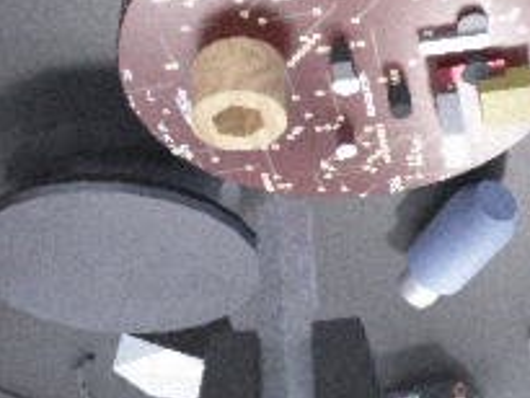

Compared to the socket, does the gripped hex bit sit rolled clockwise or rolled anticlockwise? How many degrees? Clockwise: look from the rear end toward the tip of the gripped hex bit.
0°
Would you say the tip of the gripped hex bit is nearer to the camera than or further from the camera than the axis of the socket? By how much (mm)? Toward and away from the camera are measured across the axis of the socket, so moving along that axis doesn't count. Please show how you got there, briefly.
Tip at [284, 207], socket at [238, 121]
Gap along the axis ≈ 16.8 mm
Pushed straight in, it lands at [282, 114]
Its miss has a component of 7.3 px nearer to the camera
Scale that way ≈ 4.03 px/mm
Offset = 7.3 / 4.03 = 1.8 mm
So: Nearer, 1.8 mm
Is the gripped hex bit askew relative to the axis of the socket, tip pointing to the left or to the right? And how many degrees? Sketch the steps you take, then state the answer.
Tip at [284, 207]
20 mm back along its center line: [290, 337]
If it were straight, that would be at [287, 338]
The difference has a component of 2.6 px to the right
At about 7.68 px/mm, that's 2.6 / 7.68 = 0.3 mm
Its rear end leans asin(0.3 / 20) = 1° that way, so its tip points to the left
So: Left, 1°
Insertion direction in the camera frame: [-0.06, -0.85, 0.53]
